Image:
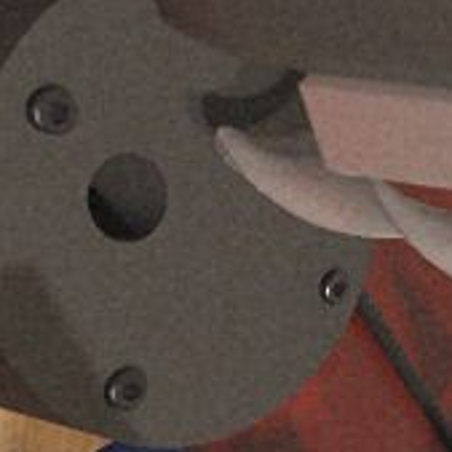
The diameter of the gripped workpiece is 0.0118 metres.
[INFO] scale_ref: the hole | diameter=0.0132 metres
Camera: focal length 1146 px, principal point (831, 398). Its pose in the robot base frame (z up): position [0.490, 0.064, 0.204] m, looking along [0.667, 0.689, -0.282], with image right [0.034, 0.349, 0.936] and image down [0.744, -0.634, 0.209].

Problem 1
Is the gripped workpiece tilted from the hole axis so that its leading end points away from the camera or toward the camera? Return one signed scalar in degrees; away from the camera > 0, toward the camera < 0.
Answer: 0
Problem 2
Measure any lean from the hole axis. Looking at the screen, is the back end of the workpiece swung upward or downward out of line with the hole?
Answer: downward
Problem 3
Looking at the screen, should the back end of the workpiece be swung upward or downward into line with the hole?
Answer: upward
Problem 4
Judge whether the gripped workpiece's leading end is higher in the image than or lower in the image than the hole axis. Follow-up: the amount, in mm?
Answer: higher, 10 mm
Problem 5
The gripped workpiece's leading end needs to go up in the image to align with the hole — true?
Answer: no
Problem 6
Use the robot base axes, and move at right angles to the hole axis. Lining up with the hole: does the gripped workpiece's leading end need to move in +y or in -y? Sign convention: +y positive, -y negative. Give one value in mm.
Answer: -13
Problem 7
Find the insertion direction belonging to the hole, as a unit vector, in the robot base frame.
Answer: [0.00, 0.00, -1.00]
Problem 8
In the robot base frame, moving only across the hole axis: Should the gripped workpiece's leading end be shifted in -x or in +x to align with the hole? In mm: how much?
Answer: +x, 2 mm
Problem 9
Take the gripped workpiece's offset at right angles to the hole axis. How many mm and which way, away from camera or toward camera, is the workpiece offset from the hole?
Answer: 9 mm away from the camera.
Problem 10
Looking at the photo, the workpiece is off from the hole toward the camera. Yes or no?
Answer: No
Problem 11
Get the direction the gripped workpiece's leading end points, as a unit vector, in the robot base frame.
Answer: [-0.12, 0.09, -0.99]
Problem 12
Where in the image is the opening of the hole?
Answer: (129, 197)
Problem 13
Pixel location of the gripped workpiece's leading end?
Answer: (241, 152)
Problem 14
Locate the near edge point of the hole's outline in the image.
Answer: (87, 190)
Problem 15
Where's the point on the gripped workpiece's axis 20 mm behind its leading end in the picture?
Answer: (345, 193)
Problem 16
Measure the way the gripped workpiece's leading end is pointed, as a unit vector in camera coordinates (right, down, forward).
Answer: [-0.90, -0.35, 0.27]
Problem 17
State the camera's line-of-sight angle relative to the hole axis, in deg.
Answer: 41 degrees
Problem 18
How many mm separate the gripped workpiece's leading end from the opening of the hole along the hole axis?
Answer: 10 mm
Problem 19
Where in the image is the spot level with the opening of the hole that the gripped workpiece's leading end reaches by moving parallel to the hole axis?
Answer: (188, 142)
